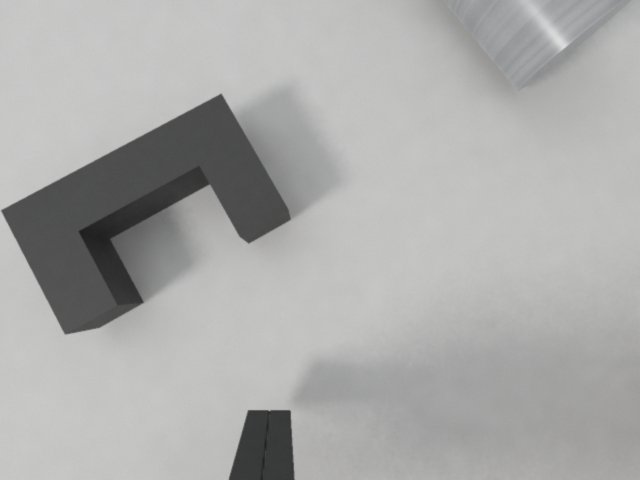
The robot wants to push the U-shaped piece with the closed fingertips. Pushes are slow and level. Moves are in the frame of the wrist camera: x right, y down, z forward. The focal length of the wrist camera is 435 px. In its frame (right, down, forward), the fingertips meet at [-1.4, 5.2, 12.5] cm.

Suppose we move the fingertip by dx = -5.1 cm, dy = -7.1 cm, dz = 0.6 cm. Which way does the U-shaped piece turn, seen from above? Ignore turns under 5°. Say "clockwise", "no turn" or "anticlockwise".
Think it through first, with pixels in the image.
The push goes from [270, 422] to [102, 177].
In the image, it goes mostly up.
The center of mass is at [151, 204]. Projected to the push's height, it's at [147, 202].
The push's line passes left of the center of mass.
Pushing up, left of the center of mass, turns it clockwise.
Answer: clockwise
